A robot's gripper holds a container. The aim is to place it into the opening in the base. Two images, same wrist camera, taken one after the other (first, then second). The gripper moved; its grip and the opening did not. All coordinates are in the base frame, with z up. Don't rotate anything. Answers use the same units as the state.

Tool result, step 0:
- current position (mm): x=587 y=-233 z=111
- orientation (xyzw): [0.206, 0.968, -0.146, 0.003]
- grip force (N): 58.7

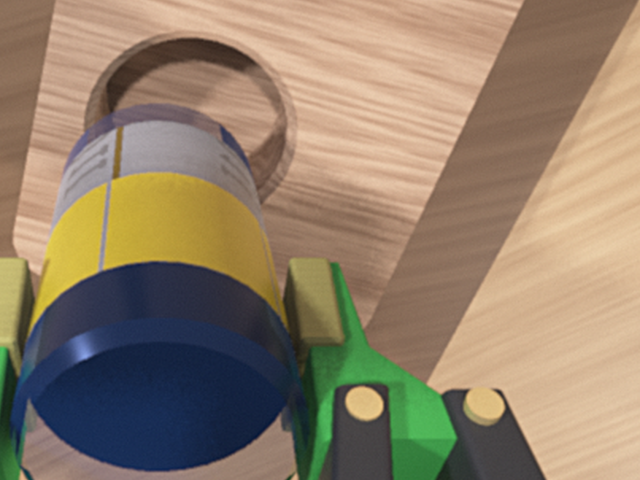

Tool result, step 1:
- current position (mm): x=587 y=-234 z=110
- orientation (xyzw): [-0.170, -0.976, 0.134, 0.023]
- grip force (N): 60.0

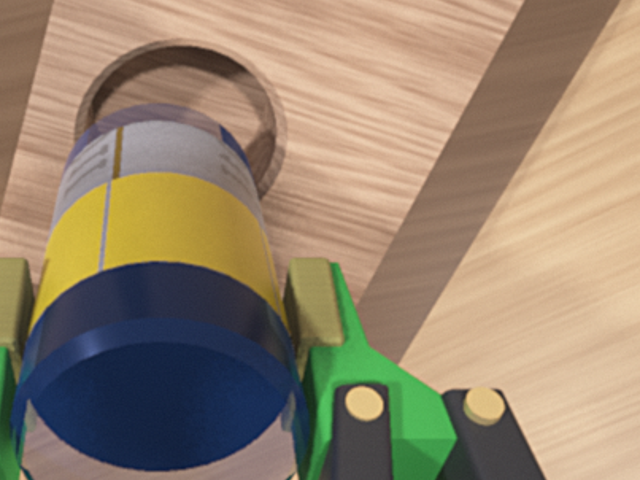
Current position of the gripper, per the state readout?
x=587 y=-234 z=110

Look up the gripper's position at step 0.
x=587 y=-233 z=111

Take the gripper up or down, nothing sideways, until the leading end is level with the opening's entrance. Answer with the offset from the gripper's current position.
x=0 y=0 z=-8
